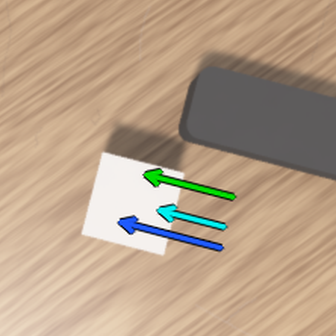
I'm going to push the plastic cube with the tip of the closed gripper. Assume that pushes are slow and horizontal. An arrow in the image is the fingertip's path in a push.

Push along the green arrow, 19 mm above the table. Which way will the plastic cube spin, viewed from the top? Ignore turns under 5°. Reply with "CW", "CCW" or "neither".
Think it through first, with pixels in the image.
The push goes from (232, 196) to (146, 174).
In the image, it goes mostly left.
The center of mass is at (130, 201).
The push's line passes above the center of mass.
Pushing left, above the center of mass, turns it counterclockwise.
Answer: CCW
